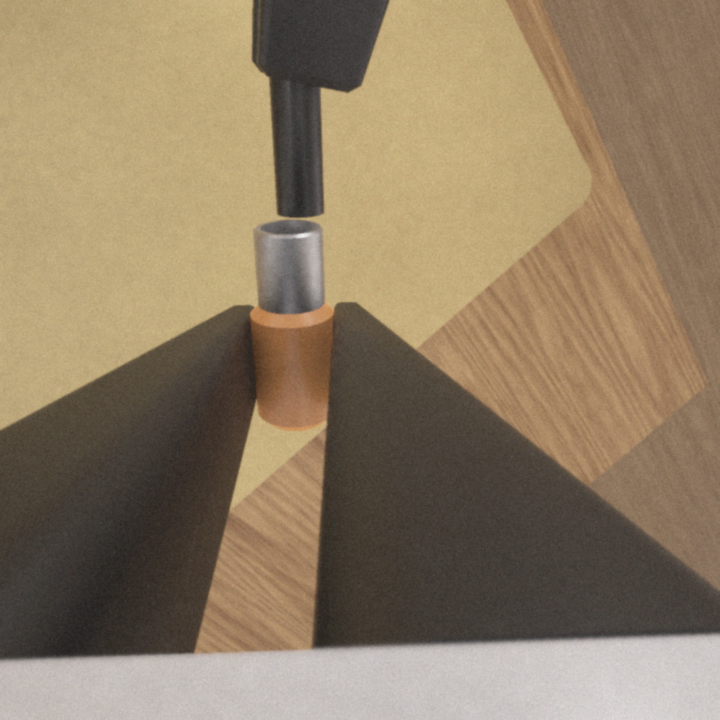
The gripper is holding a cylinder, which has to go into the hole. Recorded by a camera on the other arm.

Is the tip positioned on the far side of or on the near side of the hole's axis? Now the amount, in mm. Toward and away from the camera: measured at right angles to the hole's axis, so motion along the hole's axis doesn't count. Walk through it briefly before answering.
Tip at (300,212), hole at (287,227)
Gap along the axis ≈ 0.6 mm
Pushed straight in, it lands at (300,215)
Its miss has a component of 10.8 px to the far side
Scale that way ≈ 1.36 px/mm
Offset = 10.8 / 1.36 = 7.9 mm
Answer: Far side, 7.9 mm
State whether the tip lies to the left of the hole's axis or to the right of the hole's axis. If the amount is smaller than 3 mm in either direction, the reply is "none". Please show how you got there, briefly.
Tip at (300,212), hole at (287,227)
Gap along the axis ≈ 0.6 mm
Pushed straight in, it lands at (300,215)
Its miss has a component of 13.5 px right
Scale that way ≈ 5.76 px/mm
Offset = 13.5 / 5.76 = 2.3 mm
Answer: none
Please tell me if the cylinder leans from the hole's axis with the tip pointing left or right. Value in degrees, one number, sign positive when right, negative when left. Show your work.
Tip at (300,212)
20 mm back along its center line: (295,94)
If it were straight, that would be at (295,94)
The difference has a component of 0.0 px left
At about 5.98 px/mm, that's 0.0 / 5.98 = 0.0 mm
Its rear end leans asin(0.0 / 20) = 0° that way
Answer: 0
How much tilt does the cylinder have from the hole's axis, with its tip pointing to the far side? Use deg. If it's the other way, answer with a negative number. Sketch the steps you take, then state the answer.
If it were straight, the cylinder would be seen about 77° from end-on
It's seen about 77° from end-on
Its rear end leans 77 - 77 = 0°
Answer: 0
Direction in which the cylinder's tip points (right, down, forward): [0.01, 0.91, 0.41]
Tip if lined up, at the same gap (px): (287,223)
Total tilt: 0 degrees
